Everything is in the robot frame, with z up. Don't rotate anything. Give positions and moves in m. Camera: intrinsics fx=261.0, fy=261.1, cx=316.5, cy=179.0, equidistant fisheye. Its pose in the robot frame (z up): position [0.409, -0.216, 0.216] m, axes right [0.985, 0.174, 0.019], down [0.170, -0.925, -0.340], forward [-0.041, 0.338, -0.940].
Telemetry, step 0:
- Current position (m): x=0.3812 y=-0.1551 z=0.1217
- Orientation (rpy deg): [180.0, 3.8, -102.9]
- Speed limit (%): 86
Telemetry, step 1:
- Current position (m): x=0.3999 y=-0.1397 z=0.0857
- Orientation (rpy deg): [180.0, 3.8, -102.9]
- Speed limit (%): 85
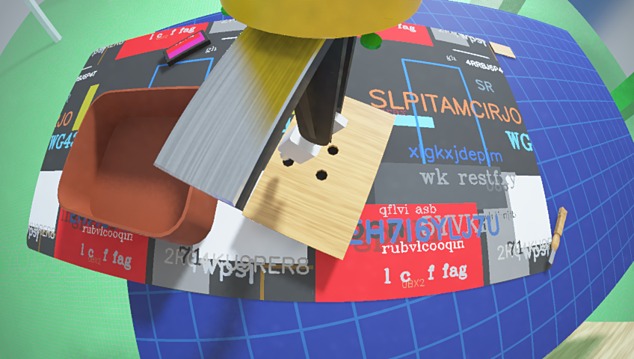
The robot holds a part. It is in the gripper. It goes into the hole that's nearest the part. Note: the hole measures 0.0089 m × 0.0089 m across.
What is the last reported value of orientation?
[180.0, 3.8, -102.9]
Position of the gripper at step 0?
x=0.3812 y=-0.1551 z=0.1217
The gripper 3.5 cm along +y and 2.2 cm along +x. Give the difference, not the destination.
x=0.0220 y=0.0350 z=0.0000
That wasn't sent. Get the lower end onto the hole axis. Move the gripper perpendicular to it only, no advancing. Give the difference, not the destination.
x=0.0017 y=0.0004 z=0.0000
